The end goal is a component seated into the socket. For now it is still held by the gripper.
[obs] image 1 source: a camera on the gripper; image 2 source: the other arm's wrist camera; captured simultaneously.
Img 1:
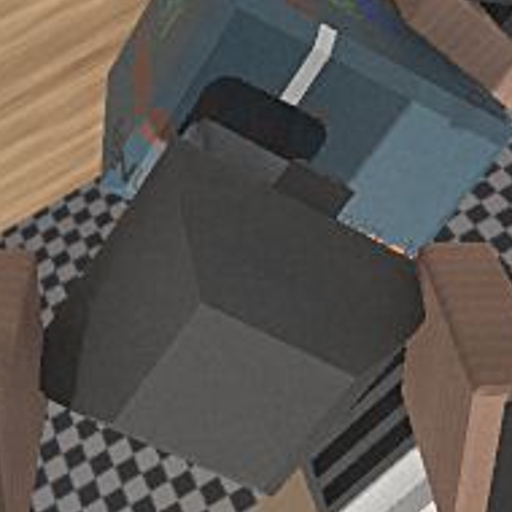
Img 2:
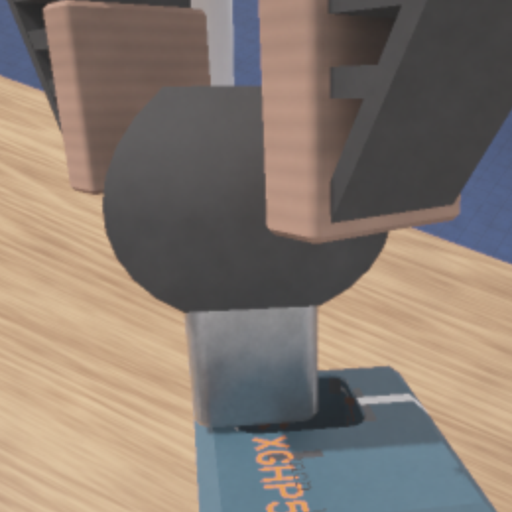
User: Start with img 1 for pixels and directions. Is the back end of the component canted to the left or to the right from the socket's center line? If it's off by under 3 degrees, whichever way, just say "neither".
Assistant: neither
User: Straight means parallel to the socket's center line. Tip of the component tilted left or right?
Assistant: Right
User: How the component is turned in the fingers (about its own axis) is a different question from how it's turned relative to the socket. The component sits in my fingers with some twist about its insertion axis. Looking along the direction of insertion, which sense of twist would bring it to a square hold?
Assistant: Counterclockwise
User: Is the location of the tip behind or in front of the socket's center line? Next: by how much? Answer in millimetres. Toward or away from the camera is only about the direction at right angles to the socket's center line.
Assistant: 4 mm behind
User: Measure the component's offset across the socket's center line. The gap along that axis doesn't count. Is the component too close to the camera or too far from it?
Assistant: Too far
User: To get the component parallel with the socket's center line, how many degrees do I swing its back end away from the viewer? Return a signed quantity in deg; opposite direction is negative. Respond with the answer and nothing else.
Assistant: 1
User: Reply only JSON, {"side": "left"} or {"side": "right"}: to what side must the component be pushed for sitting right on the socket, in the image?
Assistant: {"side": "right"}
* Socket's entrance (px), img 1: [242, 152]
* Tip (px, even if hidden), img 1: [219, 189]
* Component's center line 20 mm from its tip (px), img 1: [226, 299]
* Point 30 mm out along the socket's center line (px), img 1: [276, 333]
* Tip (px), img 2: [253, 401]
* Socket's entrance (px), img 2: [295, 401]
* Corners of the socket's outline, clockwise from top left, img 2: [229, 381], [342, 373], [369, 424], [238, 434]
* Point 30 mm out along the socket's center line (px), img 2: [291, 127]
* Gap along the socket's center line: 0 mm
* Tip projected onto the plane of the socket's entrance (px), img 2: [254, 404]
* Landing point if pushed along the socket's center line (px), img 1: [219, 187]
